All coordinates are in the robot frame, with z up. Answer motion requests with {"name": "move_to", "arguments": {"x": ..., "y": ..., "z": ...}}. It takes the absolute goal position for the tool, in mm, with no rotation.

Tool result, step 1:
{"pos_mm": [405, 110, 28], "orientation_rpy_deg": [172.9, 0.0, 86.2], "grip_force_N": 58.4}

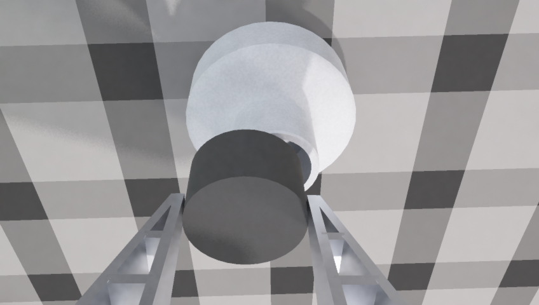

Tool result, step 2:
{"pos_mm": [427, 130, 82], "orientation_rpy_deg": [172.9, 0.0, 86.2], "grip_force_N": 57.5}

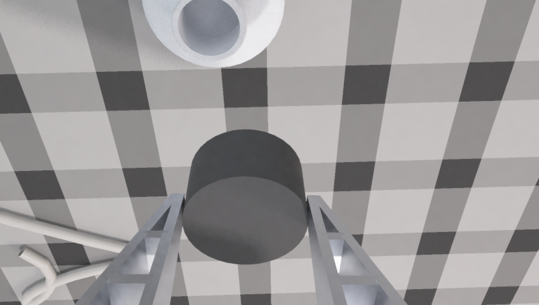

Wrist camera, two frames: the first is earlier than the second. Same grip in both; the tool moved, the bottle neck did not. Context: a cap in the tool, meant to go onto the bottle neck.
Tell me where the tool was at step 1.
[405, 110, 28]
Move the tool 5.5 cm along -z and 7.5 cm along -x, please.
{"name": "move_to", "arguments": {"x": 352, "y": 130, "z": 27}}
